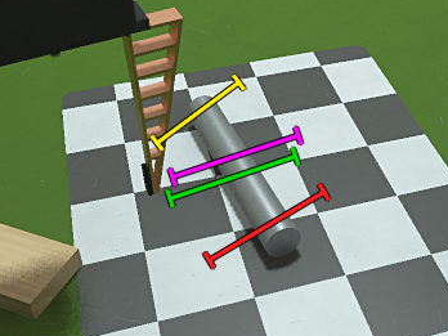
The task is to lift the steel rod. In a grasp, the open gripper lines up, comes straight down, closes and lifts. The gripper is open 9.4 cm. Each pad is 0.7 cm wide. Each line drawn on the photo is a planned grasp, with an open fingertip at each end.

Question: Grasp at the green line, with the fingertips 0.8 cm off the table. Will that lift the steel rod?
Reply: Yes.
